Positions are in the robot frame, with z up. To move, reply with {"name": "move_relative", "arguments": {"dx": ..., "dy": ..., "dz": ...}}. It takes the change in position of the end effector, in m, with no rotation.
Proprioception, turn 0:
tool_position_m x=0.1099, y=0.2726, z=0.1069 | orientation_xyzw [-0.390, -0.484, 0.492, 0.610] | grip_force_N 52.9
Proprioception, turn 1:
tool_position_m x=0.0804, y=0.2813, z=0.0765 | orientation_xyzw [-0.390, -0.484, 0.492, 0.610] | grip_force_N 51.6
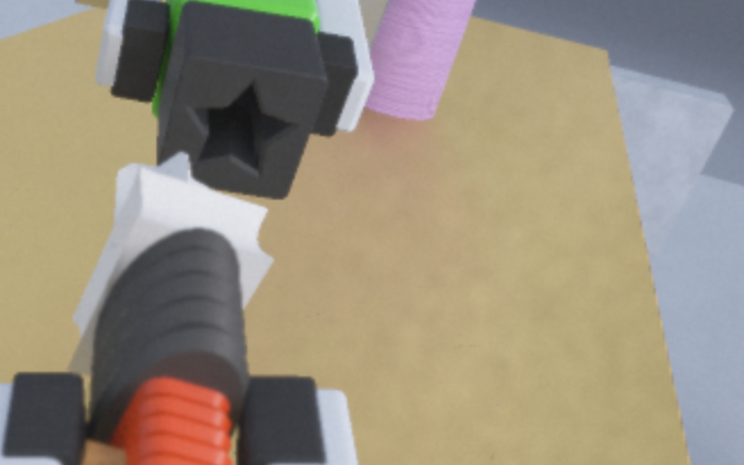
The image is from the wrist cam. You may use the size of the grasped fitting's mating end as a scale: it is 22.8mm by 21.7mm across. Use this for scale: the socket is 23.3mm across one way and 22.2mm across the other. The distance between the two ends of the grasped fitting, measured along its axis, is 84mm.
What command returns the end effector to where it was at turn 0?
{"name": "move_relative", "arguments": {"dx": 0.0295, "dy": -0.0087, "dz": 0.0304}}
